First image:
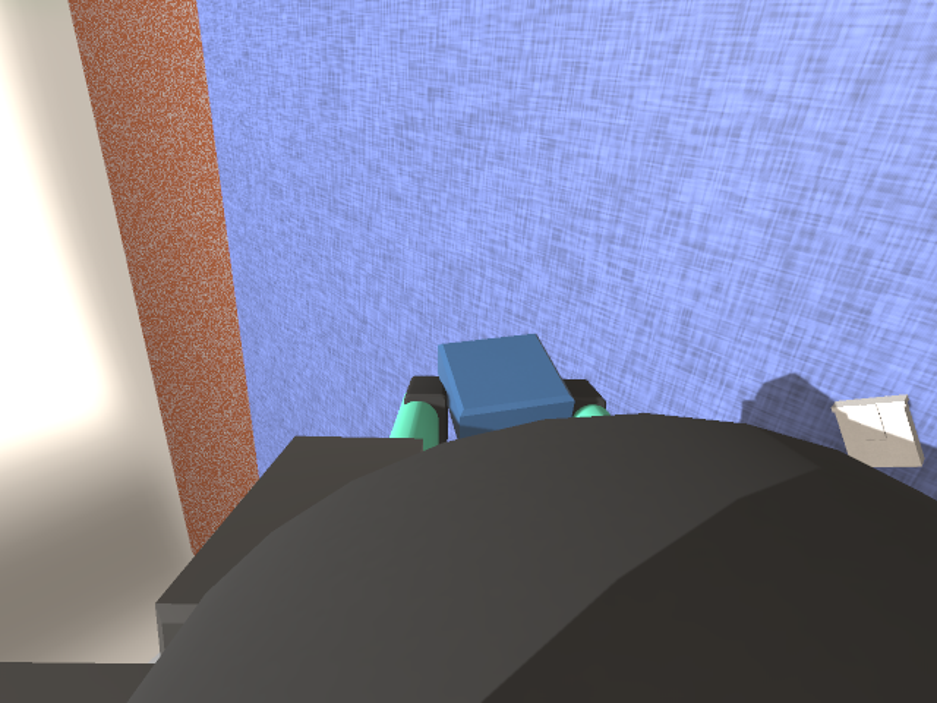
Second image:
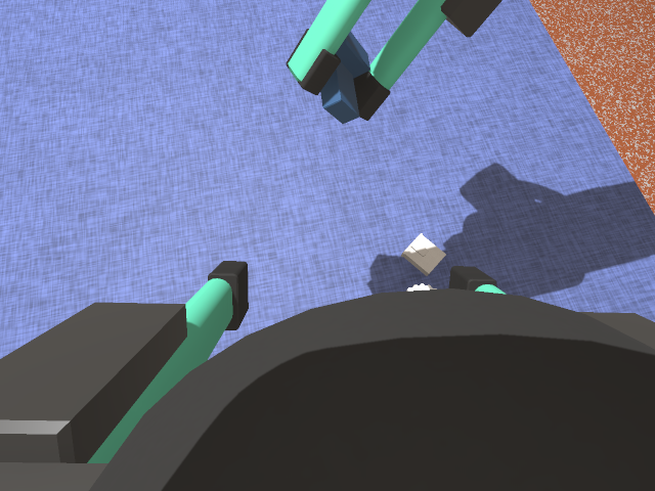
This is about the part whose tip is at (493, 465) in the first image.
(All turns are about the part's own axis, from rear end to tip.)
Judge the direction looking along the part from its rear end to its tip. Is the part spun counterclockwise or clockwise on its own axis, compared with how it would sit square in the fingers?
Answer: counterclockwise

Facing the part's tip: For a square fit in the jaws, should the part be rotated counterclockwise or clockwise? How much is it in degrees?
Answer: counterclockwise, 13°
